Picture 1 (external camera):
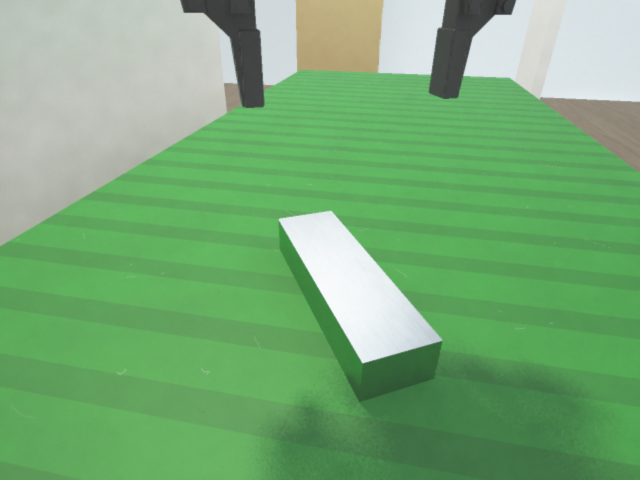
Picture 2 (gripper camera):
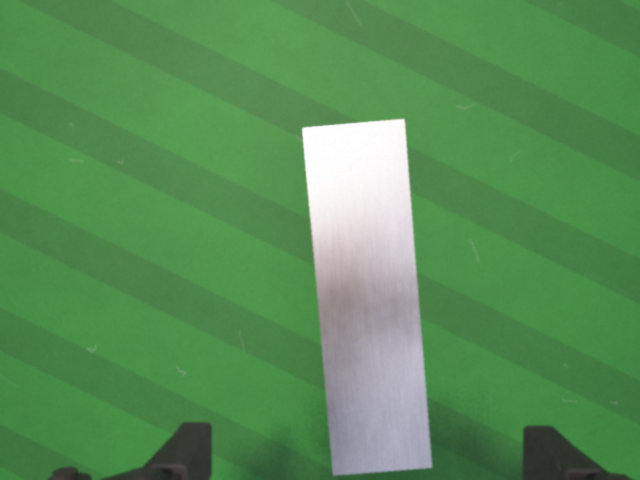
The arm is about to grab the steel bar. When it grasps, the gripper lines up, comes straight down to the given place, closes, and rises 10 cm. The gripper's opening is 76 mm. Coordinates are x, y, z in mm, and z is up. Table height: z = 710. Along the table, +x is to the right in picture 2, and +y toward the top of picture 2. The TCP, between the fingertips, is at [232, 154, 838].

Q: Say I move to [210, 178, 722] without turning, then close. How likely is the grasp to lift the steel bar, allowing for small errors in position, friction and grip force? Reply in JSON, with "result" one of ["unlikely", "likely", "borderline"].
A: {"result": "unlikely"}
